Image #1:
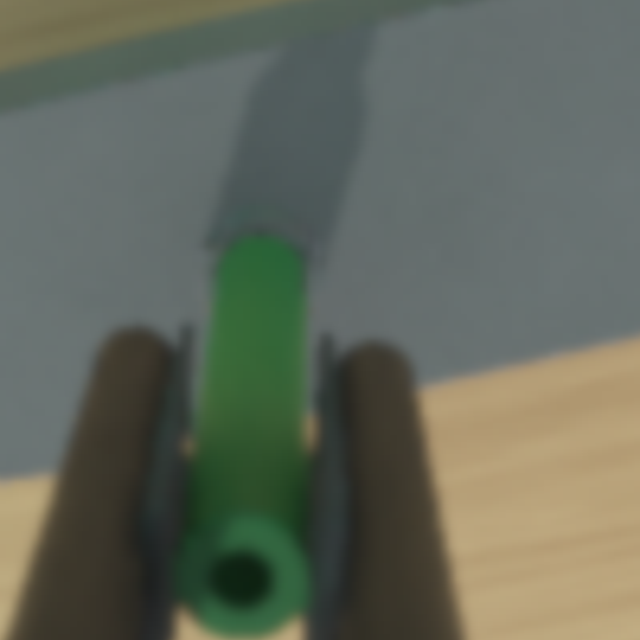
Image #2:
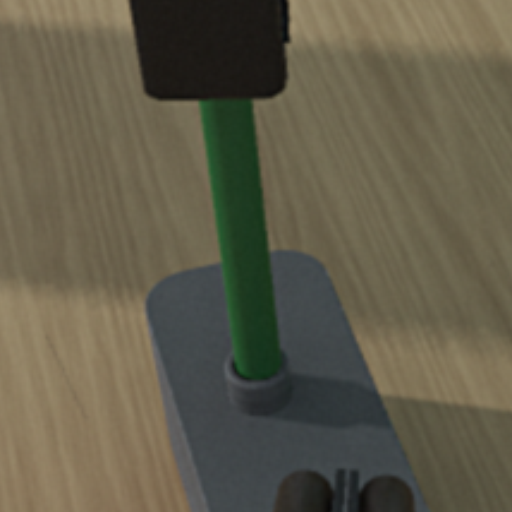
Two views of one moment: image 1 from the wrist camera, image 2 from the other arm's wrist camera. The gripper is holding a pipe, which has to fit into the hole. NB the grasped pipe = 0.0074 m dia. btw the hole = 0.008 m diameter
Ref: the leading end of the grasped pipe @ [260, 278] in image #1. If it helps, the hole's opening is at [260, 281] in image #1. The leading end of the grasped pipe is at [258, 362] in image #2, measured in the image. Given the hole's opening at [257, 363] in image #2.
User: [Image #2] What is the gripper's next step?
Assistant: It's lined up and straight, so guide it straight in.
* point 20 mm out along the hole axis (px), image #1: [257, 337]
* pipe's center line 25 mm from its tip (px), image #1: [256, 349]
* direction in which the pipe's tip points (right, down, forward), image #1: [-0.04, -0.22, 0.97]
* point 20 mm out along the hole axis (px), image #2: [244, 270]
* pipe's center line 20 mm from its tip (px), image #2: [246, 269]
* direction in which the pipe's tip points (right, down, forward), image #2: [0.01, 0.66, 0.75]
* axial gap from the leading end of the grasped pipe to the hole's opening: 0.0002 m
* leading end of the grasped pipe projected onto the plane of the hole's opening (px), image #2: [258, 363]
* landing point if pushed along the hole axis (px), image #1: [260, 278]
